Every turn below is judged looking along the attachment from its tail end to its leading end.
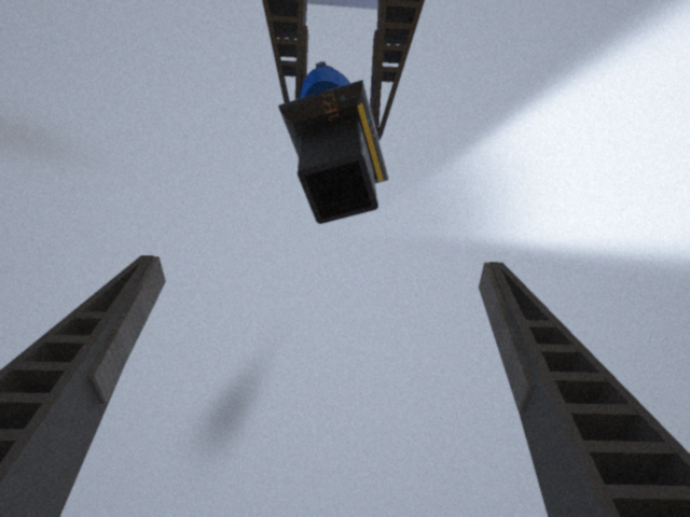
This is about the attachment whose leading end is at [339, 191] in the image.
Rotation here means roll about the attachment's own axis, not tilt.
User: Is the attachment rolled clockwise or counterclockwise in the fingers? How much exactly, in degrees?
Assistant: 19.0° clockwise

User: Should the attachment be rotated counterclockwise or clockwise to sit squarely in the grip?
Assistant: counterclockwise
